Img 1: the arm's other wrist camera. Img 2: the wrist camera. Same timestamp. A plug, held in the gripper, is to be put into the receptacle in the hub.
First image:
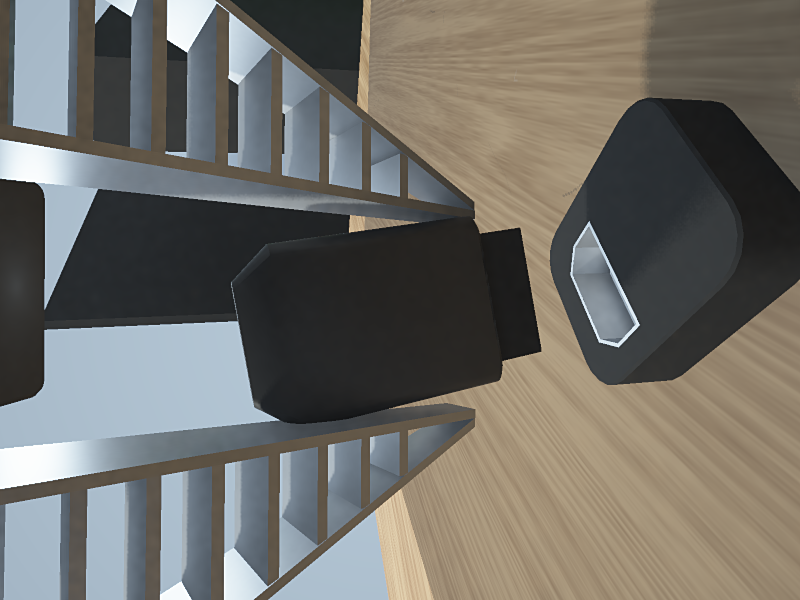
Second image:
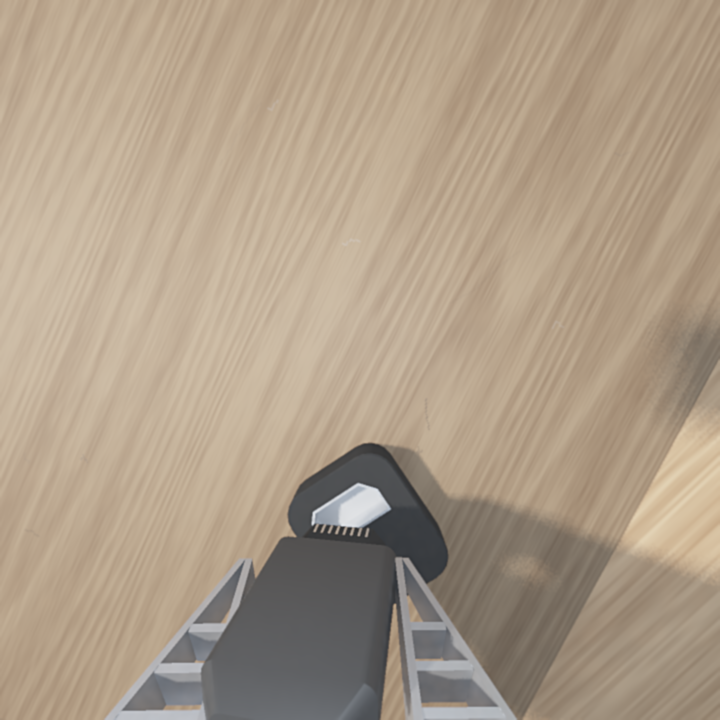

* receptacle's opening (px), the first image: (598, 289)
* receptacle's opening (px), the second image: (346, 514)
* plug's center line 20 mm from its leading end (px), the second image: (324, 599)
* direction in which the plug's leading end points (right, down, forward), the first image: [0.94, -0.17, 0.31]
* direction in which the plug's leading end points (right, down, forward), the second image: [0.17, -0.16, 0.97]
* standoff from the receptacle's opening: 16.6 mm

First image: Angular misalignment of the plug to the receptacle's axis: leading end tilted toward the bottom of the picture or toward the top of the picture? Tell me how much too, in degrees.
up, 8°

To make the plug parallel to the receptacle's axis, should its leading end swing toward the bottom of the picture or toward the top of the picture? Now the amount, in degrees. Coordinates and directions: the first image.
down, 8°
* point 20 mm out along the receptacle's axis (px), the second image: (341, 549)
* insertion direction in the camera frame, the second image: [0.03, -0.06, 1.00]
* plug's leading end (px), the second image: (343, 543)
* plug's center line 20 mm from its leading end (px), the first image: (415, 310)
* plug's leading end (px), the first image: (517, 290)

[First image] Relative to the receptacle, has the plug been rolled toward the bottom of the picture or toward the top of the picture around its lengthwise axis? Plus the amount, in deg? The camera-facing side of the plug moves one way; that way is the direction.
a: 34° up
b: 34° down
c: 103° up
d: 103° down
b

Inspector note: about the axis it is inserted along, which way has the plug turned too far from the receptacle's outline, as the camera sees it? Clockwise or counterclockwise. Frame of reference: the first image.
clockwise
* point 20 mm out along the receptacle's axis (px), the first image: (499, 292)
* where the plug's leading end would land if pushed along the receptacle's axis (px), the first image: (598, 288)

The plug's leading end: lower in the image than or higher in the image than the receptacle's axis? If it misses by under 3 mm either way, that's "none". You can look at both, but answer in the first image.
none
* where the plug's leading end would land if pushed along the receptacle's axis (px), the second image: (347, 514)

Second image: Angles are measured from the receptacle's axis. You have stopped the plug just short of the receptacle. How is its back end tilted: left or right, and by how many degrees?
Left, 7°

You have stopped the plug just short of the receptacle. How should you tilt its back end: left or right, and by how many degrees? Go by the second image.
Right, 7°
